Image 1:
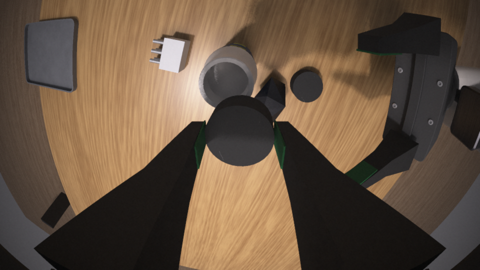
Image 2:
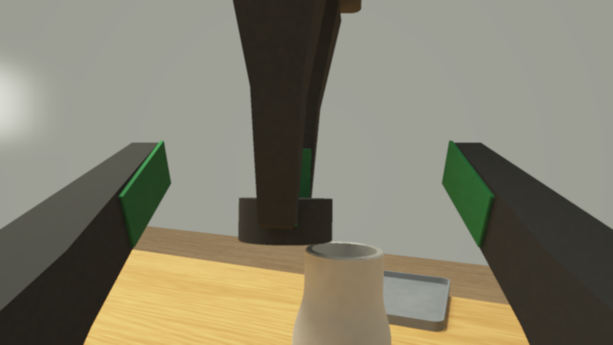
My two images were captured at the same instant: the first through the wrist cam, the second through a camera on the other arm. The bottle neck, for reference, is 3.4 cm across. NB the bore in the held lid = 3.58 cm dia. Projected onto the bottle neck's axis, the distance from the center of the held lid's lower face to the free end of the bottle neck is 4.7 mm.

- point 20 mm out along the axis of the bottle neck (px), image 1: x=222, y=94
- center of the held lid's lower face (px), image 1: x=241, y=124

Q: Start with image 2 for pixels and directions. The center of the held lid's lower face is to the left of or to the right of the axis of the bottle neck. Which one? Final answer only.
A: left

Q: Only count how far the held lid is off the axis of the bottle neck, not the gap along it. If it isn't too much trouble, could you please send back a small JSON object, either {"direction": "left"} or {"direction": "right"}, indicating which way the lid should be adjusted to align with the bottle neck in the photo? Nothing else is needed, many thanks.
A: {"direction": "right"}

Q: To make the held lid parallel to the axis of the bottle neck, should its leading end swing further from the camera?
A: yes

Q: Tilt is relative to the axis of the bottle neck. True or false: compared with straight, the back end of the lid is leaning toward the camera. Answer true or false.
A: false

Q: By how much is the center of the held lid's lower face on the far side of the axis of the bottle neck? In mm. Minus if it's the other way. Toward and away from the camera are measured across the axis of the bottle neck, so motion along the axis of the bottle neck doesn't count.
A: -7.5

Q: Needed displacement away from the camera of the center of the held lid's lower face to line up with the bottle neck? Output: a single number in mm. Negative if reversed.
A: 7.5
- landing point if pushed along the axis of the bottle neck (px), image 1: x=241, y=121

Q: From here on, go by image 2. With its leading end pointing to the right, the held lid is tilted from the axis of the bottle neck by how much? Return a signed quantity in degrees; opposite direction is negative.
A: 1
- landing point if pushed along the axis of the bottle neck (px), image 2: x=285, y=251
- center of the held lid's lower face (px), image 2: x=285, y=239
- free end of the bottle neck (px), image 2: x=344, y=249
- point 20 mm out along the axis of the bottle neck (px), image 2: x=346, y=203
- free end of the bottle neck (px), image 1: x=225, y=84
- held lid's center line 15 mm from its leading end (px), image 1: x=239, y=136

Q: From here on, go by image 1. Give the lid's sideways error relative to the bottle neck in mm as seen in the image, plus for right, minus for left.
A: +13.2 mm
